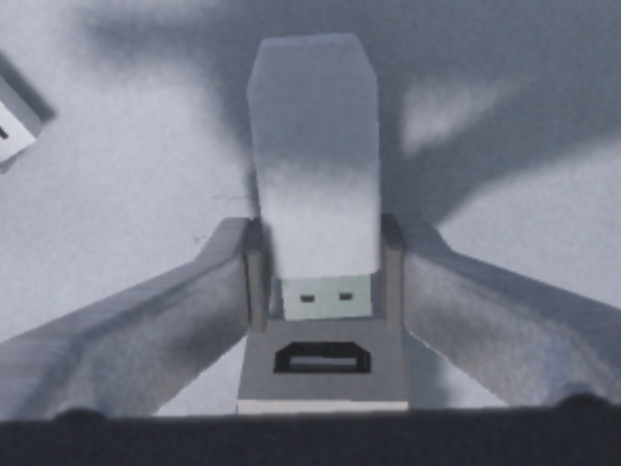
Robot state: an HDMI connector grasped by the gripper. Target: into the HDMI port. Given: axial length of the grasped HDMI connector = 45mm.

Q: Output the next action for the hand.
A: Tilt the HDMI connector's rear end 7 degrees to the near side, pivoting on its tip. Turn it 3 degrees clockwise, as seen from its rear end. Move the HDMI connector 1 mm left and 2 mm to the near side. Then push it straight in.

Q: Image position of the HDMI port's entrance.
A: (322, 357)

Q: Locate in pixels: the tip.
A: (328, 310)

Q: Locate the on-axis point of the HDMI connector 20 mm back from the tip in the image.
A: (320, 203)

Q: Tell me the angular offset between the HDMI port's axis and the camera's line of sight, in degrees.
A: 42

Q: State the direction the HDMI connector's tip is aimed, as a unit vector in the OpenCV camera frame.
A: [0.07, 0.91, 0.41]

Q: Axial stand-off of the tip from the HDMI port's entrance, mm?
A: 9 mm

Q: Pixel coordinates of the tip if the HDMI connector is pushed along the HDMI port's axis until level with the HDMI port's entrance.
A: (329, 350)

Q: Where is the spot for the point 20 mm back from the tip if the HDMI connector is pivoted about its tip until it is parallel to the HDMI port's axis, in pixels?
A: (324, 212)
